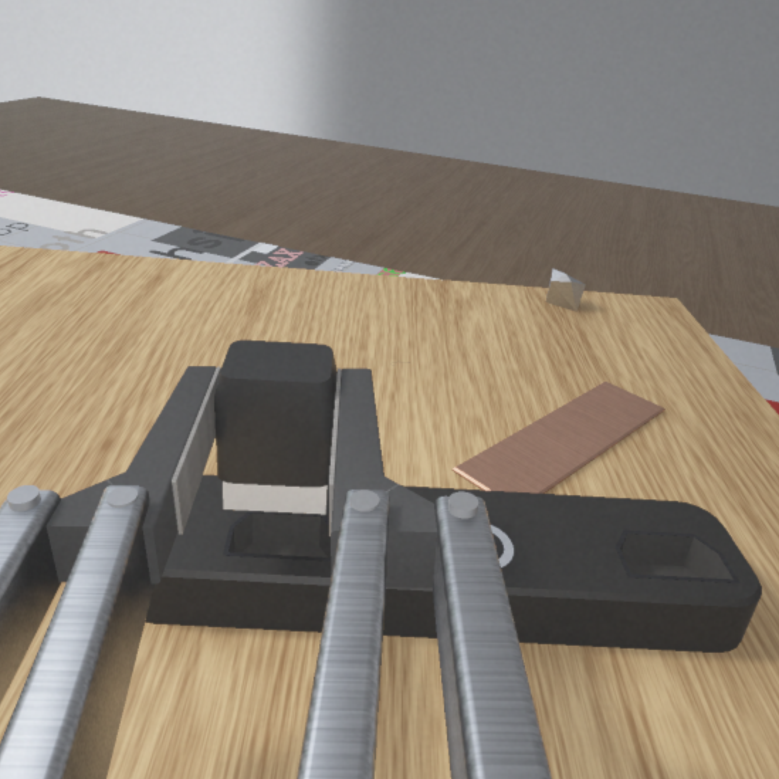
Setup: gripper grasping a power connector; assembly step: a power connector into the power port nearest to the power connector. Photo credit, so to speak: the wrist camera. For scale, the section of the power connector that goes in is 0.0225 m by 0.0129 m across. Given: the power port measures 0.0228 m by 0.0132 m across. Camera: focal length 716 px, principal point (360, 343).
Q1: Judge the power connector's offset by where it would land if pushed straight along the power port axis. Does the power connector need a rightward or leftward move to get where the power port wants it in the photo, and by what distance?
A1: Rightward, 1.5 mm

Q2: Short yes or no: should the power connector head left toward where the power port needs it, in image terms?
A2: No

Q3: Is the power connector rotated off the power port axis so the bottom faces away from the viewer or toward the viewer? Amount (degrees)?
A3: 0.1 deg toward

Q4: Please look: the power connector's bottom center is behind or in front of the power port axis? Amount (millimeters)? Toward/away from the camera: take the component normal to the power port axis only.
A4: 6.3 mm behind

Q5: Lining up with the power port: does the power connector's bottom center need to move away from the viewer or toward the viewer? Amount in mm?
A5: 6.3 mm toward

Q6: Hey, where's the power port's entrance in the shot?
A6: (283, 534)

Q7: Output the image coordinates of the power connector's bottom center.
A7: (277, 493)

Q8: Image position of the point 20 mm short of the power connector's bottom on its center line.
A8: (278, 420)

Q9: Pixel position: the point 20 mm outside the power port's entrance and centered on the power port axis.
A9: (285, 462)

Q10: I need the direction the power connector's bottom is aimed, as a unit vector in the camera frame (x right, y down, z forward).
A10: [-0.06, 0.89, 0.45]

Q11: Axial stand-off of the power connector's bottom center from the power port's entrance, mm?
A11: 6.3 mm

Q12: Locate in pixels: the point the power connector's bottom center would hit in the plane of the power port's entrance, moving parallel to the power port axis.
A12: (277, 515)

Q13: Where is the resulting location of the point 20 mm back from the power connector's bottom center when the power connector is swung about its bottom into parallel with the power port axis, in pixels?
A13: (278, 420)

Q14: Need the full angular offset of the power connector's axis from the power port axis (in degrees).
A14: 0.4
